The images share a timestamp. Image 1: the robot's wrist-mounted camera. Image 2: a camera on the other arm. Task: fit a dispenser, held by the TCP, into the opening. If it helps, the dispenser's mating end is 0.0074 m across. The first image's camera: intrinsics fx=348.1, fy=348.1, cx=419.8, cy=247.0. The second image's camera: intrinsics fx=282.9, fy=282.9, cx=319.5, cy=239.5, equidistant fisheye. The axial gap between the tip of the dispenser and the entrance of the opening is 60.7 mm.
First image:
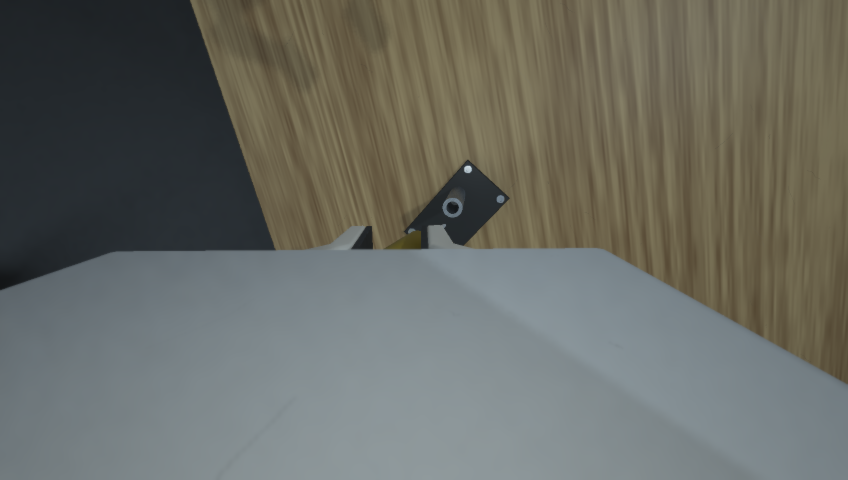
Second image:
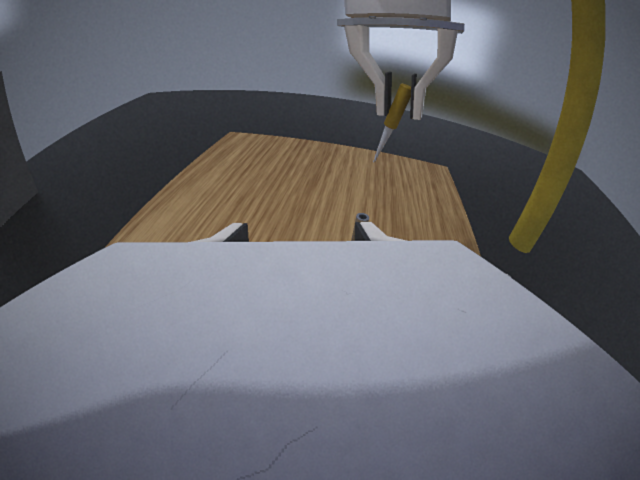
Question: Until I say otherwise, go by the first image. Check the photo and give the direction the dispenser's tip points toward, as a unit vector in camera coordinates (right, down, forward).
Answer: [0.35, -0.26, 0.90]
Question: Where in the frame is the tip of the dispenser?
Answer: (444,225)
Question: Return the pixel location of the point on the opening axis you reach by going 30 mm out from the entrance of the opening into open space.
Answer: (449,216)
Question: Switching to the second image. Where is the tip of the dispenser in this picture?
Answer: (373,161)
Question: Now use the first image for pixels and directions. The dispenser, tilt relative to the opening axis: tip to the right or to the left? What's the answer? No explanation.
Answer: Right
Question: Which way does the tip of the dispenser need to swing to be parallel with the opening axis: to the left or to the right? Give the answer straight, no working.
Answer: Left
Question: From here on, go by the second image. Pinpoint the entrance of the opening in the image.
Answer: (362,216)
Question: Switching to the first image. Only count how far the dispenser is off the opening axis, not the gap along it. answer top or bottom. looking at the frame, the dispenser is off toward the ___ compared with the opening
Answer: top
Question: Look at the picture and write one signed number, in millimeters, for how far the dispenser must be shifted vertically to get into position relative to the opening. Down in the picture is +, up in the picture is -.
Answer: +2 mm
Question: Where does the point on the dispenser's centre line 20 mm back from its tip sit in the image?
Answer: (431,234)
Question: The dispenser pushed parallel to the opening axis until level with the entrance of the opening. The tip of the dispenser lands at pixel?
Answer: (452,205)
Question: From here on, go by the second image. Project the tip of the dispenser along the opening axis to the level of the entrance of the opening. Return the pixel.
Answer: (362,217)
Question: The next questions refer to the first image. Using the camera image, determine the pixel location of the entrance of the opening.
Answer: (452,207)
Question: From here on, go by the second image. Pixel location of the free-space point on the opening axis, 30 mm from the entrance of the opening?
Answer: (368,191)
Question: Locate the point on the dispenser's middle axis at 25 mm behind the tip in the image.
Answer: (384,137)
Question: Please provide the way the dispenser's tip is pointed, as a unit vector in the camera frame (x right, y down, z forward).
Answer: [-0.26, 0.66, 0.70]
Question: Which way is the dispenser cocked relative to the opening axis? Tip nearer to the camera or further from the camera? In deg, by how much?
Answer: 2° further
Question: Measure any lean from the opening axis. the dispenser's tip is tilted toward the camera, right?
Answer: no
